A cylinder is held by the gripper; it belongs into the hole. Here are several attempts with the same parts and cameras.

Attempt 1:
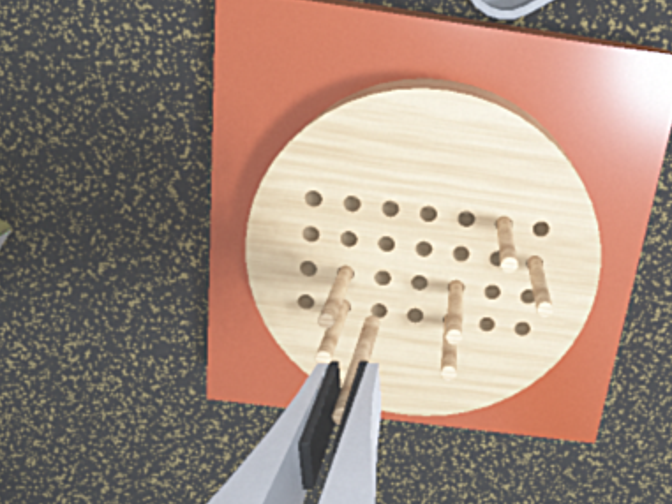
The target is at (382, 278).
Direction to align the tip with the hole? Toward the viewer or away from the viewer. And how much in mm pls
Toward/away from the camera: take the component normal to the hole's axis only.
toward, 1.8 mm
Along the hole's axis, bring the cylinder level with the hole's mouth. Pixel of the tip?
(382, 283)

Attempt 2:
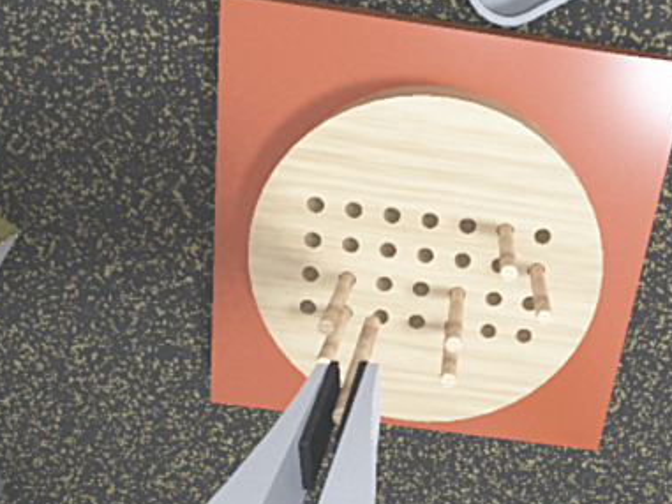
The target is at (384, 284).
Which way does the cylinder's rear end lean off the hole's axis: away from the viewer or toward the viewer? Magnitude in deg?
0°
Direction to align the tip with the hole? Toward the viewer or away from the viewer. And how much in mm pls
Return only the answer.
0.0 mm
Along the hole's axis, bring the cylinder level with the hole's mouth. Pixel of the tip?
(384, 284)

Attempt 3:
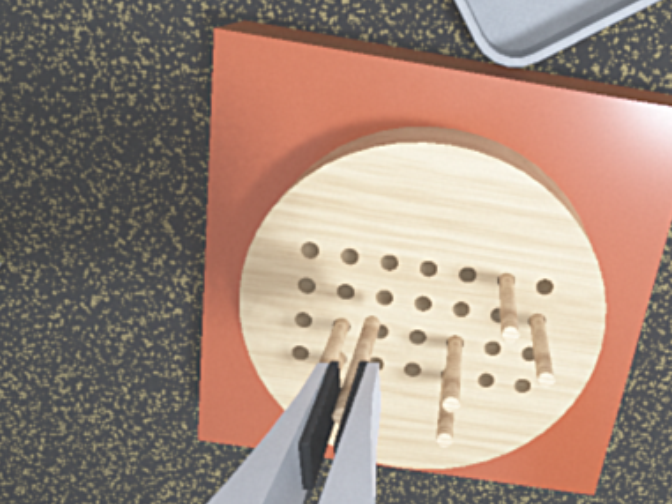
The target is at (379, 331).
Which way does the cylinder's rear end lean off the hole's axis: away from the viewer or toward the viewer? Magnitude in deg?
toward, 1°
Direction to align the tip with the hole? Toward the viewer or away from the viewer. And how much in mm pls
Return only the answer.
away, 10.5 mm
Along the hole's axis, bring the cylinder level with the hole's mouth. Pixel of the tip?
(379, 299)
